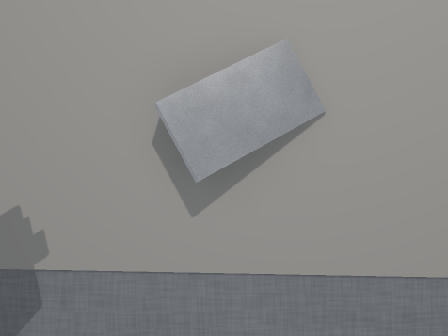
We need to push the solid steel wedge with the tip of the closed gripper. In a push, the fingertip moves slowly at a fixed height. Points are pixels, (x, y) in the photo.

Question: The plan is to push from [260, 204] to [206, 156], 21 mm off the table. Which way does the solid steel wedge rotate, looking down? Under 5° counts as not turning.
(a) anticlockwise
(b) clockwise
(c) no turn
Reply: b
